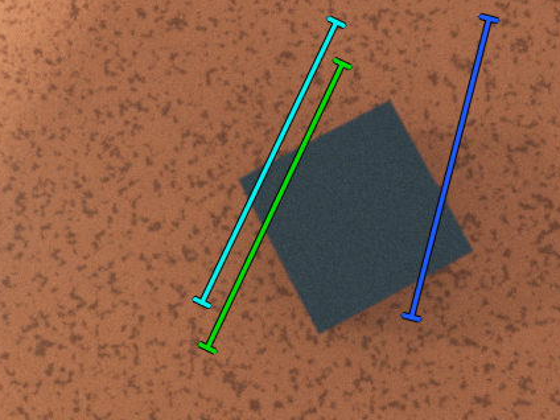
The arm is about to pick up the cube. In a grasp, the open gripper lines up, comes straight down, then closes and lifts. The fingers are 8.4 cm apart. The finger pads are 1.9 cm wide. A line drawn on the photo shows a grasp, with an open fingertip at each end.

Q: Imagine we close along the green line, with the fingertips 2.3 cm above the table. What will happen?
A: It slips out as the fingers close.
